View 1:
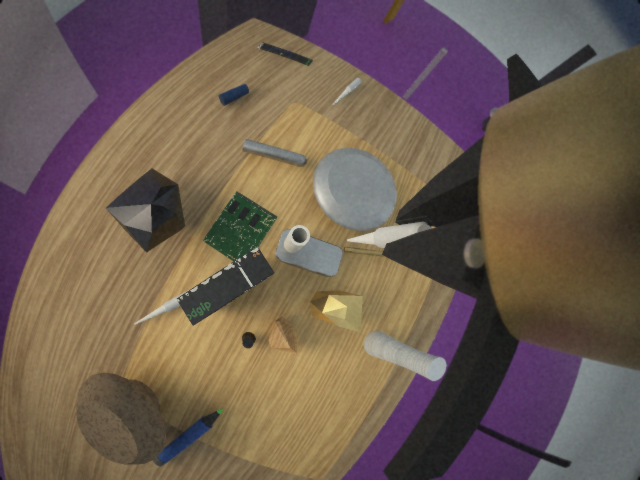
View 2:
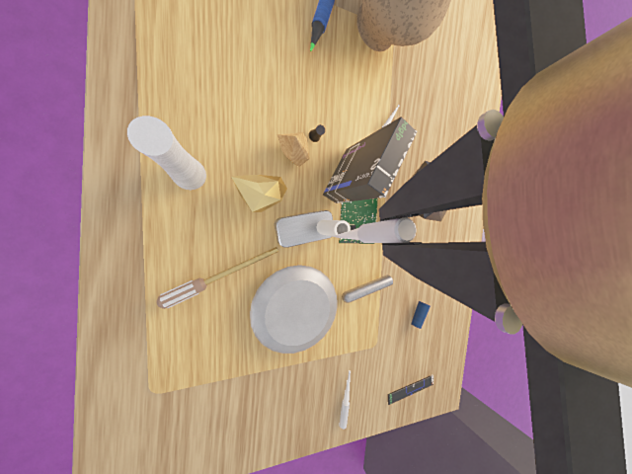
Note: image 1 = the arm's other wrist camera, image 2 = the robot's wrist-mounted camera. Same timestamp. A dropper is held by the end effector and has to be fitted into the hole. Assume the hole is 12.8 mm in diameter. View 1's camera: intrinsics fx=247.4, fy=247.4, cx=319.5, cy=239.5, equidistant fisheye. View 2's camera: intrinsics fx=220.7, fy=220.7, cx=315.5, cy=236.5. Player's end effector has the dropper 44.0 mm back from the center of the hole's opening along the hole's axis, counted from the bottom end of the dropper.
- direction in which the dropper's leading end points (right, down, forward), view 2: [-0.26, 0.03, 0.96]
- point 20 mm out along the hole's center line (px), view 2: (352, 230)
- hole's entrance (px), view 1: (299, 235)
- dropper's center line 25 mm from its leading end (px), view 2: (349, 235)
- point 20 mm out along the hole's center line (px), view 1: (303, 230)
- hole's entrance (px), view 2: (342, 229)
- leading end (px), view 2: (336, 236)
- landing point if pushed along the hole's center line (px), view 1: (330, 249)
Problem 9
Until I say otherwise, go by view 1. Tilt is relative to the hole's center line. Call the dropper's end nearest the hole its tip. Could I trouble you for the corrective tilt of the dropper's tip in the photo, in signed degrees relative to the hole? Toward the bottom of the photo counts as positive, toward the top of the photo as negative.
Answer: +8°
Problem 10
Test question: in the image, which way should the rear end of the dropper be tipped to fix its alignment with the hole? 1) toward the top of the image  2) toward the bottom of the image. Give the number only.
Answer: 1
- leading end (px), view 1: (348, 240)
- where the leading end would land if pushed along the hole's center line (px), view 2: (315, 232)
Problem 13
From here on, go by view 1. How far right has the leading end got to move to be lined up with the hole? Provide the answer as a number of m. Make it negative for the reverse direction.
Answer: -0.0263
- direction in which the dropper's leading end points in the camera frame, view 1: [-0.26, 0.03, 0.96]
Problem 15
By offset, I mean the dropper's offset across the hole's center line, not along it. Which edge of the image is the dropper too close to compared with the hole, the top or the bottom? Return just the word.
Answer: bottom
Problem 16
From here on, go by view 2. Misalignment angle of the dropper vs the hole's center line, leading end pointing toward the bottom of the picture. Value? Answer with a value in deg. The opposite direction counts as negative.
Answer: +6
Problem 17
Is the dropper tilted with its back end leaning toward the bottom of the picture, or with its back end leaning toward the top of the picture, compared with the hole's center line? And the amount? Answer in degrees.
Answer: 6° up
